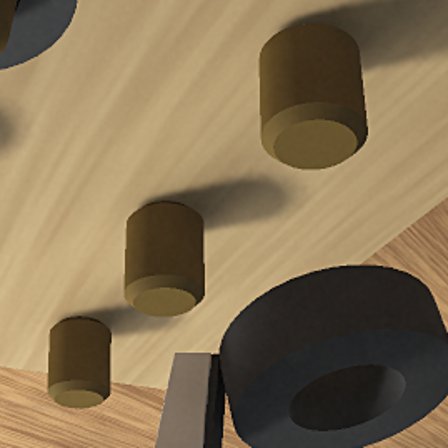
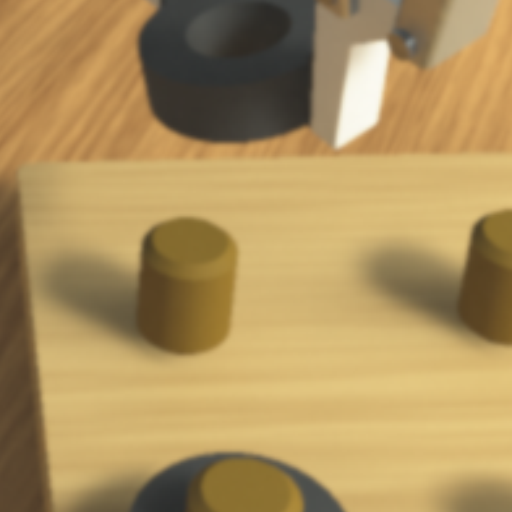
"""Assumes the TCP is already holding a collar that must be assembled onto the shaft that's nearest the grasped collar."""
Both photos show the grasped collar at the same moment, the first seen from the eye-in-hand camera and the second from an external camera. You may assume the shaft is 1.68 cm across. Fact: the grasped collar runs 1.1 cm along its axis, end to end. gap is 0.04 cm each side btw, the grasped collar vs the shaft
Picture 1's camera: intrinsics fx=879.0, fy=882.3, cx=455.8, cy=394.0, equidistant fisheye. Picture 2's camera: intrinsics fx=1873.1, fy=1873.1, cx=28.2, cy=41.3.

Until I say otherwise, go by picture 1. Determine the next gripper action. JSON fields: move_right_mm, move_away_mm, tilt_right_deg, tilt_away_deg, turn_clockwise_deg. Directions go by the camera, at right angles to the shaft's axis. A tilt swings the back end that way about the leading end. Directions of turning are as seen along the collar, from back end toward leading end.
{"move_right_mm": 0.3, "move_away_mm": -10.4, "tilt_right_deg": -10, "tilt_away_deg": 9, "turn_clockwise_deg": 0}
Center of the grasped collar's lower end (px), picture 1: (328, 336)
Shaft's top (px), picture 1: (315, 145)
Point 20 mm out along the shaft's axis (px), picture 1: (323, 257)
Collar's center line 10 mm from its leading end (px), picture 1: (345, 392)
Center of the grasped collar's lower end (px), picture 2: (248, 86)
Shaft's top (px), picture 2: (190, 240)
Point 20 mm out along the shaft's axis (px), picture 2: (198, 145)
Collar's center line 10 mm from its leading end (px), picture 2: (239, 35)
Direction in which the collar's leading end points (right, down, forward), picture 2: [0.20, 0.84, 0.50]
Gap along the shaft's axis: 27.8 mm
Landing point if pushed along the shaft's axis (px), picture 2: (234, 218)
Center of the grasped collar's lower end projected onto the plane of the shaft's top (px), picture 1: (316, 183)
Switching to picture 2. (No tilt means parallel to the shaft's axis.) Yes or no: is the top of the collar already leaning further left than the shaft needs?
yes
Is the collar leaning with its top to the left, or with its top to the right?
Top to the left
